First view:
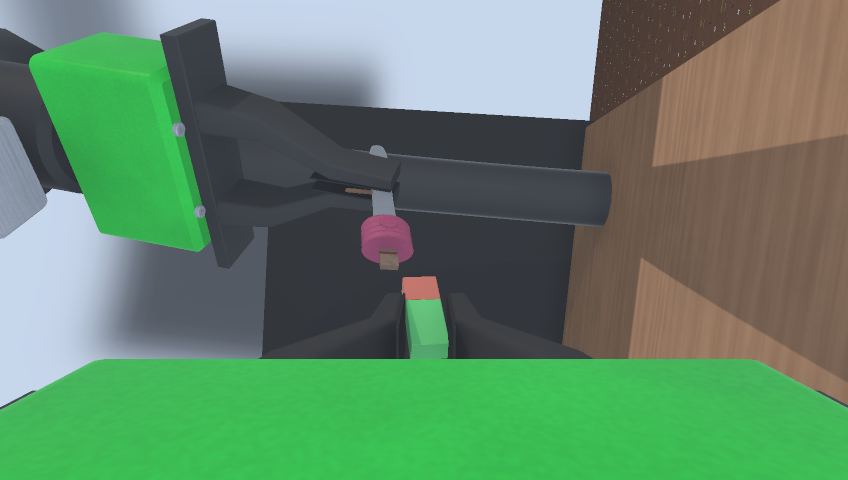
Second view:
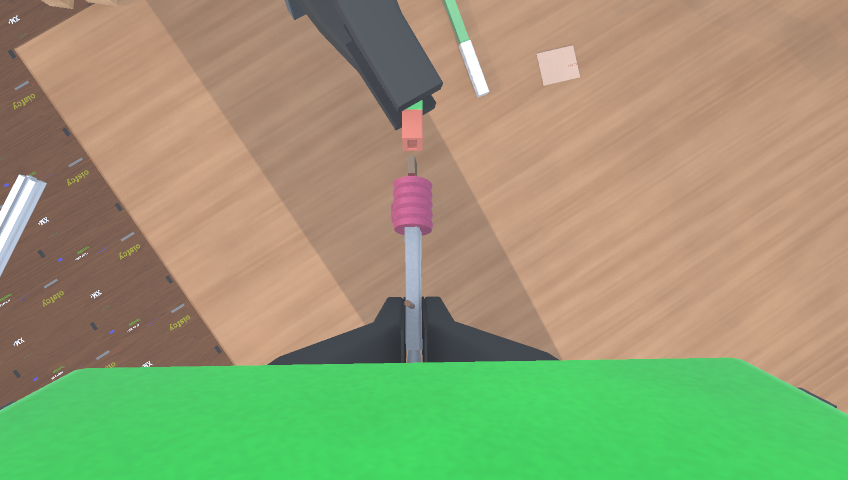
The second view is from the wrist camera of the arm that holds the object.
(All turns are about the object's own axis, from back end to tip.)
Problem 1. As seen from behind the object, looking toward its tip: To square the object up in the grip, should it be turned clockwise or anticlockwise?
Clockwise
